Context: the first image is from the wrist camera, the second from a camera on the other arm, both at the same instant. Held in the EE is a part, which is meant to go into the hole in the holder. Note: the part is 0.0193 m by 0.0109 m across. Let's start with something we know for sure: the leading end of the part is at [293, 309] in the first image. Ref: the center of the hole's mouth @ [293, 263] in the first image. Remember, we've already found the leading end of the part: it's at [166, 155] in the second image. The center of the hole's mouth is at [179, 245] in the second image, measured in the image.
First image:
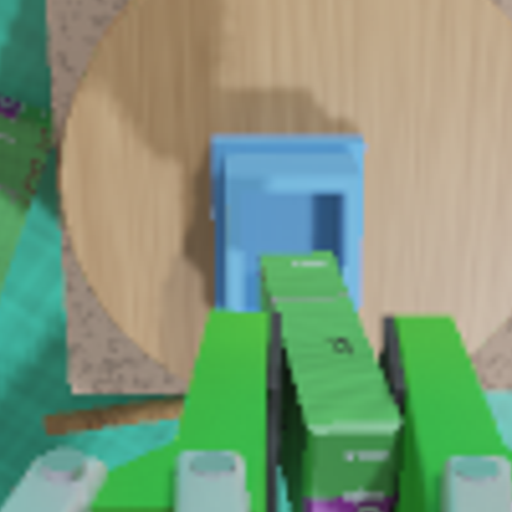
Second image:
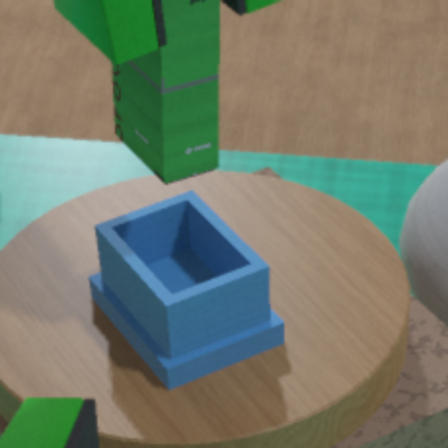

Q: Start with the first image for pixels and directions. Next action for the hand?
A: Tilt the part's back end 3° to the left, pivoting on its tip. Then slide it straight in.
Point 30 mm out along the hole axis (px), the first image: [306, 339]
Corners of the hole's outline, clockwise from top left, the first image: [241, 191], [346, 191], [342, 332], [242, 333]
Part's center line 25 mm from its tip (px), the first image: [316, 383]
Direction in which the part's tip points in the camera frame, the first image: [-0.02, -0.51, 0.86]
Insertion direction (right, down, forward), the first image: [0.04, -0.51, 0.86]
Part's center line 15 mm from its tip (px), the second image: [164, 76]
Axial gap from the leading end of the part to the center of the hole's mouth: 19.8 mm
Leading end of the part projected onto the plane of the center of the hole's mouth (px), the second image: [173, 246]
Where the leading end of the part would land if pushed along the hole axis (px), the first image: [286, 262]
